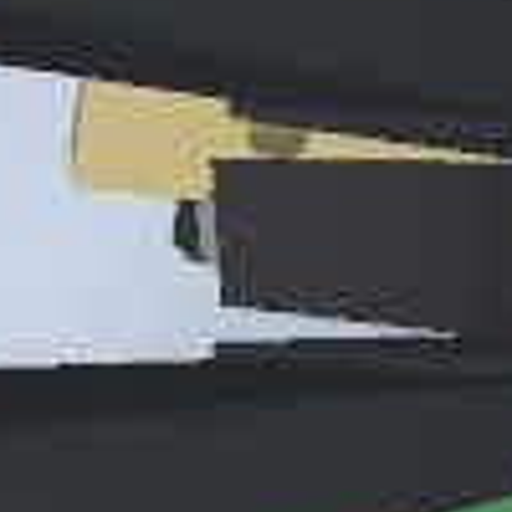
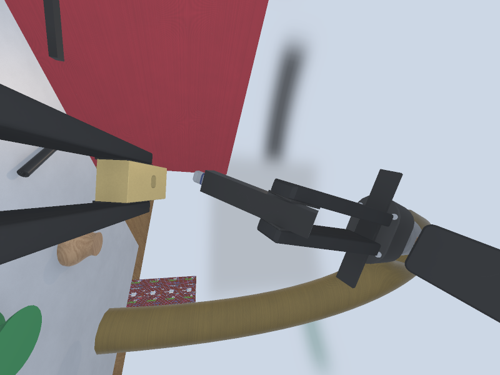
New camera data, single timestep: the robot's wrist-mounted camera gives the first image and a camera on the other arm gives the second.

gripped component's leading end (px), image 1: (225, 227)
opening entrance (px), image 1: (281, 122)
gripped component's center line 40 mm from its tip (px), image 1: (474, 243)
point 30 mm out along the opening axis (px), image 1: (315, 208)
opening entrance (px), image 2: (153, 181)
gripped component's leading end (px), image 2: (195, 175)
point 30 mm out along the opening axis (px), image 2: (205, 184)
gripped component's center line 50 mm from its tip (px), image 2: (273, 207)
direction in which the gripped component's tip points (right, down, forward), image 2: [-0.87, -0.34, 0.35]
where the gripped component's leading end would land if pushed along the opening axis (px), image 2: (158, 174)
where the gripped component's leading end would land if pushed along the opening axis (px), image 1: (208, 159)

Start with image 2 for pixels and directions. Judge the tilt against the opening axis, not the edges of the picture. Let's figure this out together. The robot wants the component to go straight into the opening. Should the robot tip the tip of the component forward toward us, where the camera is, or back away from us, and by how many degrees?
Forward toward us, 18 degrees.

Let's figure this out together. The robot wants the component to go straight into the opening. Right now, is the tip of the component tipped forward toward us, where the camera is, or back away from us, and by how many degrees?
Back away from us, 18 degrees.

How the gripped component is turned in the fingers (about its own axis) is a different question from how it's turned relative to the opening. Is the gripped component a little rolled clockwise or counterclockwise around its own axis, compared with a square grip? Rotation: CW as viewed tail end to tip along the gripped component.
counterclockwise

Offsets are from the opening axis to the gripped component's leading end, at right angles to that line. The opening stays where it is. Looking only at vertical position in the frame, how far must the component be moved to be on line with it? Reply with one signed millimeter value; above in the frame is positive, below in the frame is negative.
-4.7 mm

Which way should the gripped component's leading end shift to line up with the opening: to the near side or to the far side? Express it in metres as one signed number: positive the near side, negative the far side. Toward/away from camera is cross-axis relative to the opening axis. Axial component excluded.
0.0053

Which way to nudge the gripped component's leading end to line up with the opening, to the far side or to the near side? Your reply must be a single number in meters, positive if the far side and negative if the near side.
-0.0053

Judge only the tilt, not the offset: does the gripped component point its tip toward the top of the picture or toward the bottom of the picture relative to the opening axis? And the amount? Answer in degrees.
up, 17°

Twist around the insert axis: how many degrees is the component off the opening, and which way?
8°, counterclockwise

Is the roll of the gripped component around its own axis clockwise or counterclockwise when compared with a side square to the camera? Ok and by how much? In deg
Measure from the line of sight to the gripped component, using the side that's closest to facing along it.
Unclear from this view: probably between 14° clockwise and 21° counterclockwise. I'd look again from closer, or from another side.
